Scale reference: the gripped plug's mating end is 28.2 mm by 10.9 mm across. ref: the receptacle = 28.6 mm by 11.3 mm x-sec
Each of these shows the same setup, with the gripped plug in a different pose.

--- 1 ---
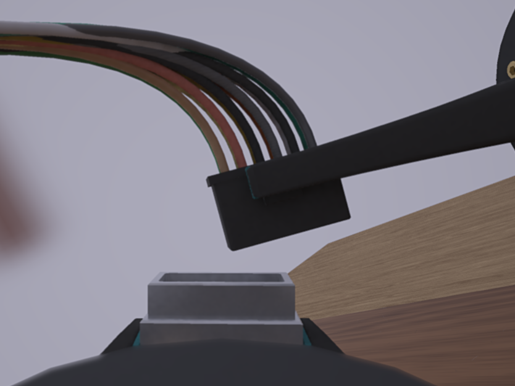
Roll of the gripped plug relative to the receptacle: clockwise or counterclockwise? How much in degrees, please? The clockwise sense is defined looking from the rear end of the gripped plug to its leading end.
Counterclockwise, 6°

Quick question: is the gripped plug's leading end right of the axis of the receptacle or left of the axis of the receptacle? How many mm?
Right, 15.3 mm
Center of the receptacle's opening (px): x=221, y=277

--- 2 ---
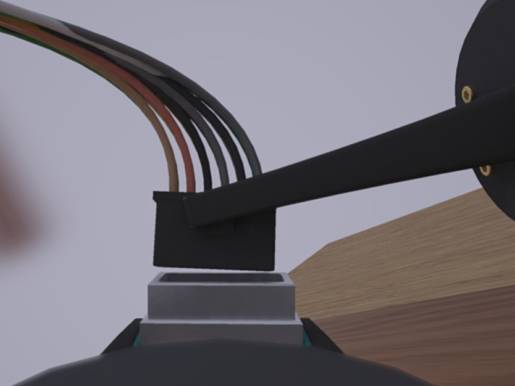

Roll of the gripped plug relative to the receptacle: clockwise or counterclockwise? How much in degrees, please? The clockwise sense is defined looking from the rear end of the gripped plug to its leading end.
Counterclockwise, 1°

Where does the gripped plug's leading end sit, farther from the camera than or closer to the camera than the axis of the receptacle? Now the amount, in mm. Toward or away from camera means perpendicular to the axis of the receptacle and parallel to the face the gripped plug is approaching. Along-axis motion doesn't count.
Farther, 2.1 mm

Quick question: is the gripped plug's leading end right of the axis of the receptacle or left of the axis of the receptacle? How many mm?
Left, 1.9 mm
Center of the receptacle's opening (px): x=221, y=277

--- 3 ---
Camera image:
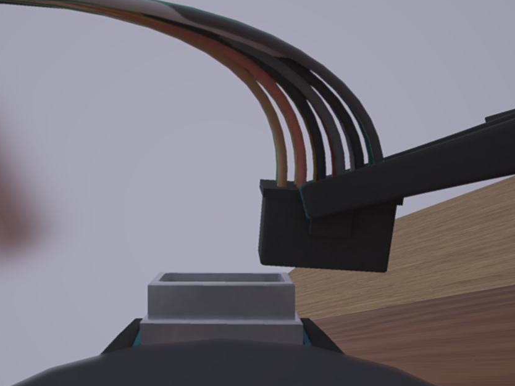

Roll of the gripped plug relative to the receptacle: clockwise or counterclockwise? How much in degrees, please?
Counterclockwise, 1°

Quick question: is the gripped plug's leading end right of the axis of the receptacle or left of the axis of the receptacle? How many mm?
Right, 22.7 mm
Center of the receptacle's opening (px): x=221, y=277

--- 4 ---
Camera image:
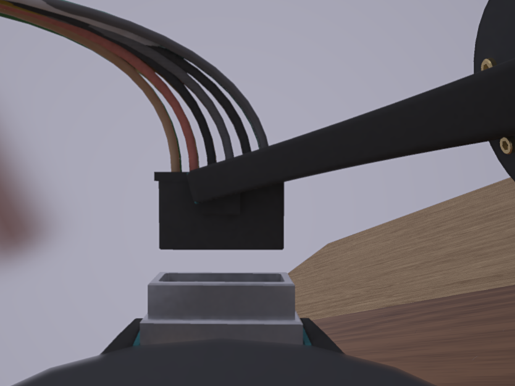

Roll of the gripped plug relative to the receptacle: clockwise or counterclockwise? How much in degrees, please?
0°

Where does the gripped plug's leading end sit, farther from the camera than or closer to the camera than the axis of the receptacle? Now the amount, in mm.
0.0 mm

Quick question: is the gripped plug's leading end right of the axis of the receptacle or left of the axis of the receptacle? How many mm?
0.0 mm
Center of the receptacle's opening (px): x=221, y=277

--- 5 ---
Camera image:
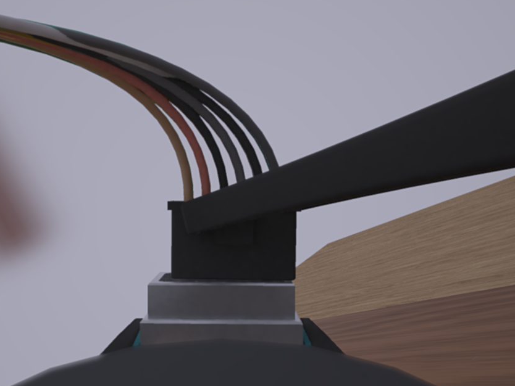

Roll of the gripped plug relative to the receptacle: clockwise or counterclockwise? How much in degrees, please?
Counterclockwise, 1°

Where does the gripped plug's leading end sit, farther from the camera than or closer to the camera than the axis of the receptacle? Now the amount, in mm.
Farther, 0.1 mm

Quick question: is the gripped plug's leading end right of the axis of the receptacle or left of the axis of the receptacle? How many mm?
Right, 2.6 mm
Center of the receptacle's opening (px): x=221, y=277

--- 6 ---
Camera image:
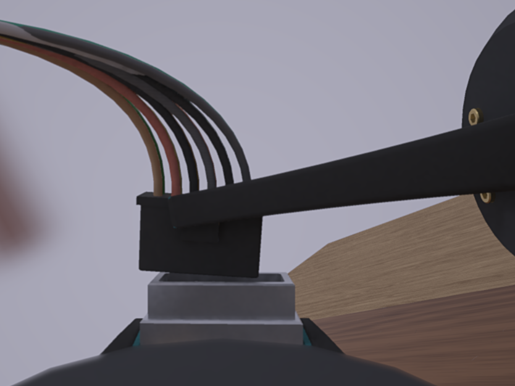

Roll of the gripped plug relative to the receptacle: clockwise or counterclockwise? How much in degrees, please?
0°

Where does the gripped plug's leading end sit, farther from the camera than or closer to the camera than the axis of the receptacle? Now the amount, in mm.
Farther, 3.6 mm

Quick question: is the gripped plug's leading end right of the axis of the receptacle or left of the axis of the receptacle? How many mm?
Left, 5.3 mm
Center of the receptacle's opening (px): x=221, y=277

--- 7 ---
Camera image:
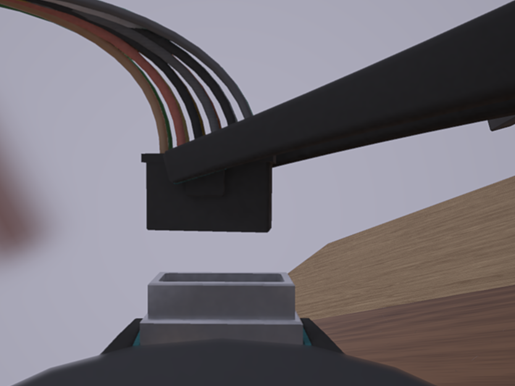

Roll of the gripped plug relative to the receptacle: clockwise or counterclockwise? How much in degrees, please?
Clockwise, 8°

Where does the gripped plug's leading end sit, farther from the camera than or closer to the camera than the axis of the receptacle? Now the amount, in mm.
Farther, 0.2 mm

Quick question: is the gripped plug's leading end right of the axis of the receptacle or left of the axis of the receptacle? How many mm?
Left, 2.7 mm
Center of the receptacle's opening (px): x=221, y=277

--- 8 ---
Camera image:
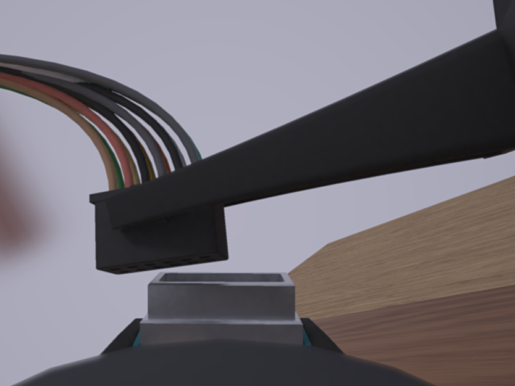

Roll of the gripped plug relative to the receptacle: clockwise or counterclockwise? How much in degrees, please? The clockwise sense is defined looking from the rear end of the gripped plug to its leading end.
Clockwise, 13°

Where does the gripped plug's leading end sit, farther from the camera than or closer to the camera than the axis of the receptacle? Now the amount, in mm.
Closer, 5.0 mm

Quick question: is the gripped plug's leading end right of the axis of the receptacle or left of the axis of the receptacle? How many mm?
Left, 13.5 mm
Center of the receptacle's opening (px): x=221, y=277
